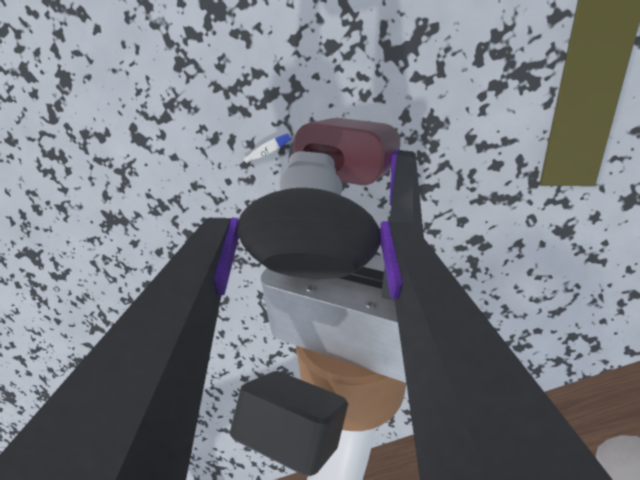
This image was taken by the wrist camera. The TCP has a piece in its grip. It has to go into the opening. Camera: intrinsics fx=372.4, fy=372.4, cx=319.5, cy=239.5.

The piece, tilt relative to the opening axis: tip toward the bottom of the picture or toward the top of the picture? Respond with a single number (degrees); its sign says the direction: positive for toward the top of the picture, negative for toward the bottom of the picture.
19.4
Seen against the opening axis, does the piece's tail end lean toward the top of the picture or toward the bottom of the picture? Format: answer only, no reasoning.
down
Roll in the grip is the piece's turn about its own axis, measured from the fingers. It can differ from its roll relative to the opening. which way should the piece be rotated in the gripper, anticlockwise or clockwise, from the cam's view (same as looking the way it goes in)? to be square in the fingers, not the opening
anticlockwise
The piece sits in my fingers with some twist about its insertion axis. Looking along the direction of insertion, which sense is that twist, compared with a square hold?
Clockwise
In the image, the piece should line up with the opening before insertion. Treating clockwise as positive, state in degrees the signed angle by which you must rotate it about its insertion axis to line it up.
-4.1°
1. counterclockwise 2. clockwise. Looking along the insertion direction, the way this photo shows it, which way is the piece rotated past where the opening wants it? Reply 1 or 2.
2
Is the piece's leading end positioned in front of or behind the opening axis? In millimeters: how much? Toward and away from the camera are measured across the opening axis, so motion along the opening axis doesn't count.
2.7 mm behind
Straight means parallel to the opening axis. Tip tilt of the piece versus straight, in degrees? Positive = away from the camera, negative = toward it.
+18.5°
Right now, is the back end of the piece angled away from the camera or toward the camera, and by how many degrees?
Toward the camera, 18.5 degrees
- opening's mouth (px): x=322, y=157
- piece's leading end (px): x=311, y=163
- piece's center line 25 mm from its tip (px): x=311, y=190
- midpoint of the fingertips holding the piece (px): x=310, y=226
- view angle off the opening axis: 25.8°
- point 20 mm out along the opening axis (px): x=301, y=166
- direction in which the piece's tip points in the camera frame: [-0.01, -0.55, 0.84]
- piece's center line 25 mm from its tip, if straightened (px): x=281, y=176
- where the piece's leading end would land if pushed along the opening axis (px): x=317, y=161
